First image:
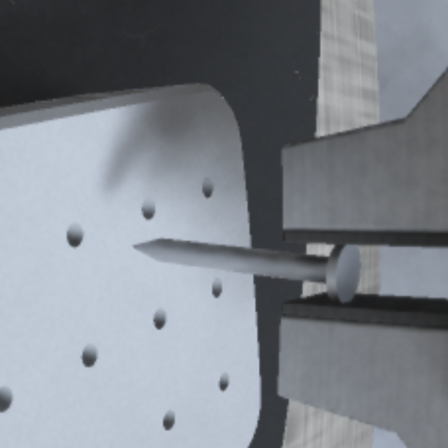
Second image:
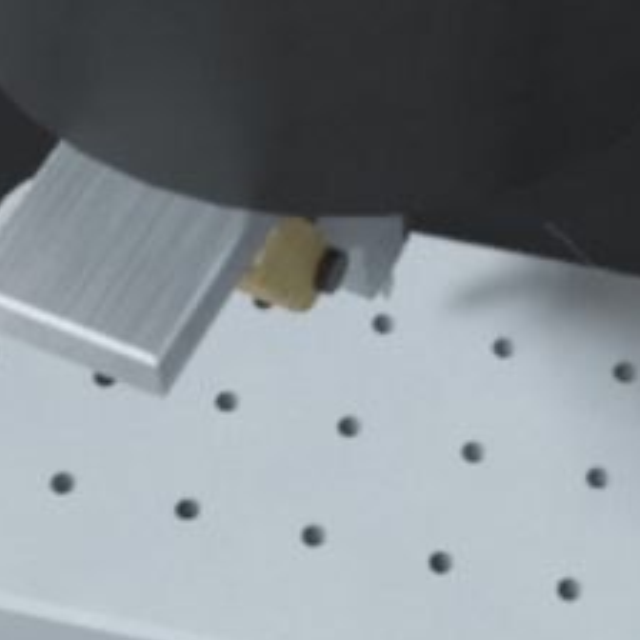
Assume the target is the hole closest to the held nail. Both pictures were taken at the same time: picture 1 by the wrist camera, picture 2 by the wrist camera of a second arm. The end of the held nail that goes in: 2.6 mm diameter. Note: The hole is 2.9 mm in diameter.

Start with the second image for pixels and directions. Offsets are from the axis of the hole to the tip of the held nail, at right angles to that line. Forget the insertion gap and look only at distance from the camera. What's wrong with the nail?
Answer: Too close to the camera.
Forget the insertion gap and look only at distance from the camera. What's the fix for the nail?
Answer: Move it away from the camera.
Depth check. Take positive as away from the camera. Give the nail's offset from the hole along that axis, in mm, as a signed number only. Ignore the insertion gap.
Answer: -1.6
